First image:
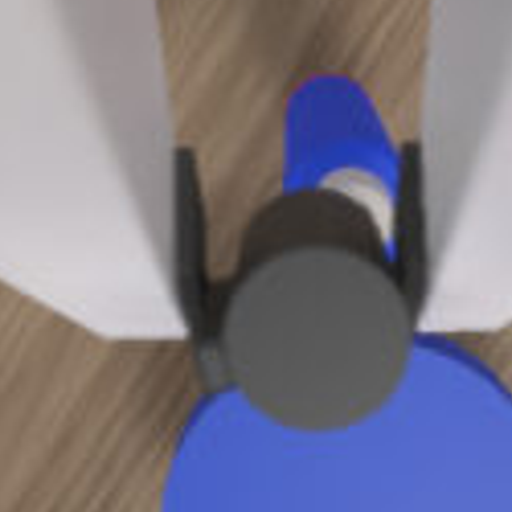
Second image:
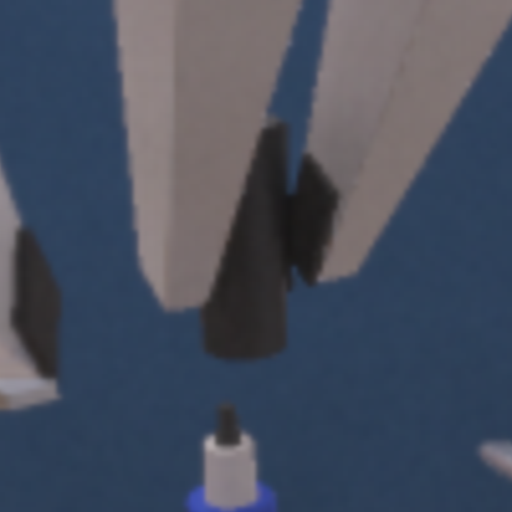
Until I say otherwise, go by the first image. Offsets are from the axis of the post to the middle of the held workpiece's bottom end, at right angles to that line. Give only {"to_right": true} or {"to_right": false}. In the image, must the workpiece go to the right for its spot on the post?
{"to_right": true}
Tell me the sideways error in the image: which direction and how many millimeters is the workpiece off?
Left, 4 mm
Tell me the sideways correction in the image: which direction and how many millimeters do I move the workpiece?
Right, 4 mm
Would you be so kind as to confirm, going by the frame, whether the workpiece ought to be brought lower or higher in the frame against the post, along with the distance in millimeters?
Higher, 1 mm
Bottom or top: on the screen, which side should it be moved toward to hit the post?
top
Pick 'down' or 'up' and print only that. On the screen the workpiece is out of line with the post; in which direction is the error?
down
